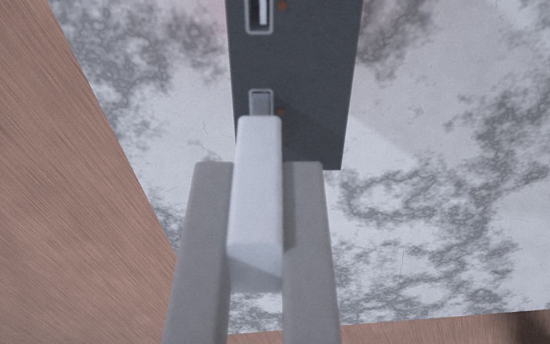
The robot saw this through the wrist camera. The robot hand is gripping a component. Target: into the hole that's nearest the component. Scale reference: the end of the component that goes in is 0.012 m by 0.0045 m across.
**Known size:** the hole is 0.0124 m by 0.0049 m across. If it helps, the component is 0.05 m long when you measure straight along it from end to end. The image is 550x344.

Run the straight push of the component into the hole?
Yes. It's lined up and straight, so push it straight in.
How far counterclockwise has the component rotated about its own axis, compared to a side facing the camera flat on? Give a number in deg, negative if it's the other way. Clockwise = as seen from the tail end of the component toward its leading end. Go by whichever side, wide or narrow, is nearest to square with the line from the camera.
3
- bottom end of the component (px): (261, 112)
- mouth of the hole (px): (261, 111)
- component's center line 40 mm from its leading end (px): (257, 229)
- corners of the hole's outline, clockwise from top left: (251, 91), (270, 91), (270, 129), (253, 129)
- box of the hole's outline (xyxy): [251, 91, 270, 129]
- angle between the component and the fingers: 0°
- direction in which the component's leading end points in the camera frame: [0.00, -0.68, 0.73]
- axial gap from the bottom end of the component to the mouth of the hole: 0.0 cm
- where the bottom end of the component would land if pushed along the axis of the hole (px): (261, 111)
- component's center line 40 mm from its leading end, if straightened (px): (257, 229)
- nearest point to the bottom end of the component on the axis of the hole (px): (261, 112)
